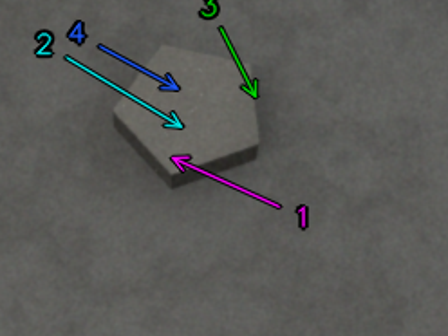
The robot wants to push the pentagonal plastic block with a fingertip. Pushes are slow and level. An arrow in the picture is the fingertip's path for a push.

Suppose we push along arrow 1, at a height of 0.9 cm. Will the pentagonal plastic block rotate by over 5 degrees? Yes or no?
Yes
